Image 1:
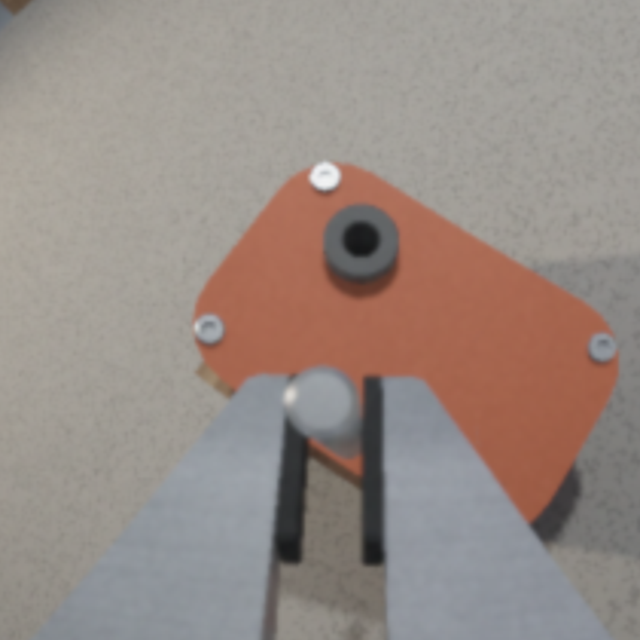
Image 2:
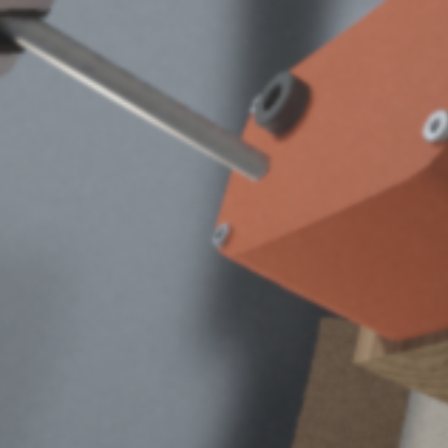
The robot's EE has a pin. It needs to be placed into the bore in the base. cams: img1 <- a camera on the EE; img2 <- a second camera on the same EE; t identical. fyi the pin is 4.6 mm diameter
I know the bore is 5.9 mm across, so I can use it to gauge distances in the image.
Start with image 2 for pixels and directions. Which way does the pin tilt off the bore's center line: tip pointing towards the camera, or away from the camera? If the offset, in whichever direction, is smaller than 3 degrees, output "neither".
neither
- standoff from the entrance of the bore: 7.3 mm
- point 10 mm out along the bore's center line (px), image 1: (361, 220)
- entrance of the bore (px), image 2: (271, 97)
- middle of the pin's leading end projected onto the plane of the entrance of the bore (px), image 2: (299, 190)
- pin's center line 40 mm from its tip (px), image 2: (39, 36)
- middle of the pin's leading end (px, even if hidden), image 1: (348, 443)
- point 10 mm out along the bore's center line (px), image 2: (231, 71)
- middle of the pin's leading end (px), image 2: (264, 169)
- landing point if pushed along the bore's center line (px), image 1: (348, 445)

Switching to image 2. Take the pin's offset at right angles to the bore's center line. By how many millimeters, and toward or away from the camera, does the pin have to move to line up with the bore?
30.7 mm away from the camera.

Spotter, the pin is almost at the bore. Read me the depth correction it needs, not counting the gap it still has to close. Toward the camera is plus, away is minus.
-30.7 mm
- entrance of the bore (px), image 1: (361, 239)

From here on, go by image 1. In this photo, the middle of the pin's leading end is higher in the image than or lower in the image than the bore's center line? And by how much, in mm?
lower, 32.6 mm
